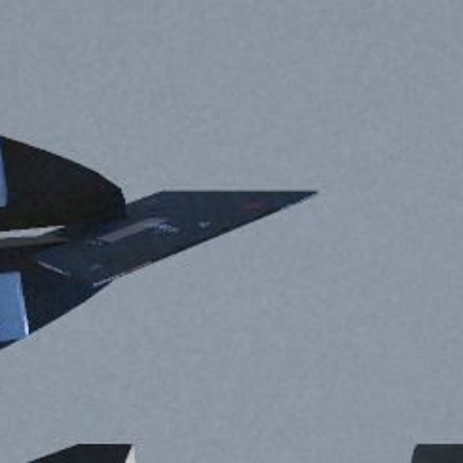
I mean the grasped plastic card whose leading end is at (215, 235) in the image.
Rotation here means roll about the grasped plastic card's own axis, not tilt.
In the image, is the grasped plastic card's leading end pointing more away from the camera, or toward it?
toward
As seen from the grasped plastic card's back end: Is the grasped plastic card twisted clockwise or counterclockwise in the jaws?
clockwise
